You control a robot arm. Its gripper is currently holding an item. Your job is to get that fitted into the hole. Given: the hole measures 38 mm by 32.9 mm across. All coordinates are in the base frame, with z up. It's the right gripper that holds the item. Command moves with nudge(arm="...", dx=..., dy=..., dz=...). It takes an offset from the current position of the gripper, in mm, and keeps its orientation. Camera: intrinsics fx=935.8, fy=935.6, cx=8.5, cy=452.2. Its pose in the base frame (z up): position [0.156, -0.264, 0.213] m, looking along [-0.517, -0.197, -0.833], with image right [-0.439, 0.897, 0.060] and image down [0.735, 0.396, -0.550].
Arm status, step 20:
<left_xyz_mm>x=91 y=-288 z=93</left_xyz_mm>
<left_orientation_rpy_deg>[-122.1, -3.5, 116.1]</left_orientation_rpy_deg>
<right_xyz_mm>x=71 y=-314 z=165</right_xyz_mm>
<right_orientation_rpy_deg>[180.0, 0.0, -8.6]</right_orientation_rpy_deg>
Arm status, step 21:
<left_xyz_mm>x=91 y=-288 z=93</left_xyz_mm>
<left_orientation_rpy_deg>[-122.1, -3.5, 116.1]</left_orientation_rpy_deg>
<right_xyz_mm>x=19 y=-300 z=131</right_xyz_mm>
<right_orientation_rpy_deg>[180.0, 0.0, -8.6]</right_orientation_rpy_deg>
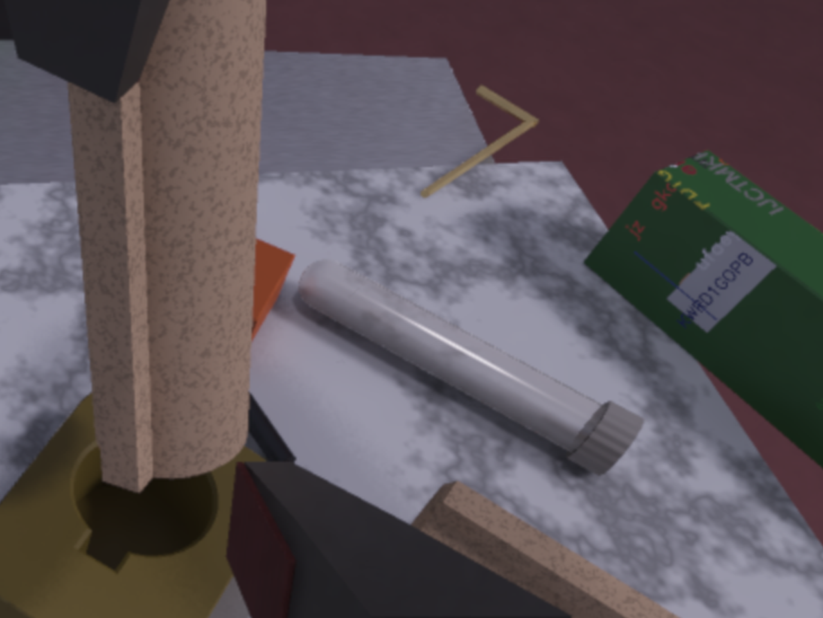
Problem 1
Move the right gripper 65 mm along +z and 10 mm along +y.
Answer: nudge(arm="right", dx=0, dy=10, dz=65)
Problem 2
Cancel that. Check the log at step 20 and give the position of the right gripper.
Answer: x=71 y=-314 z=165
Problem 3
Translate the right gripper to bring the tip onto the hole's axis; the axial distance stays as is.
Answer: nudge(arm="right", dx=1, dy=-1, dz=0)
